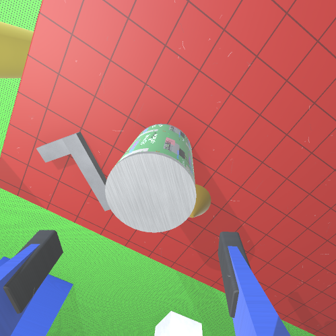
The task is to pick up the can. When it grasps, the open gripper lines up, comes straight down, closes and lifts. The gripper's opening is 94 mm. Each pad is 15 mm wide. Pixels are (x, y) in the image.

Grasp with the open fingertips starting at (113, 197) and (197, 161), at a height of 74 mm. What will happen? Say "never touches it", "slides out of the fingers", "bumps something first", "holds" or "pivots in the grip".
holds
